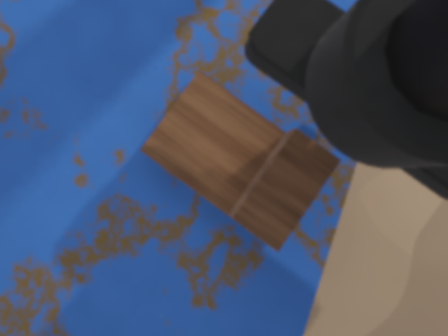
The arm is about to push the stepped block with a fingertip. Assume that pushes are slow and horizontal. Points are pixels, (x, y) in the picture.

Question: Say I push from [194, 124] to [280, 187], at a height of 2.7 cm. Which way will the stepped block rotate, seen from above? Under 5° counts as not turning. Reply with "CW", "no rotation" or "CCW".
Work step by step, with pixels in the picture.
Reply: In the picture, it goes mostly right.
The center of mass is at [255, 171].
The push's line passes through the center of mass.
Pushing right, through the center of mass, slides it with almost no turn.
Answer: no rotation
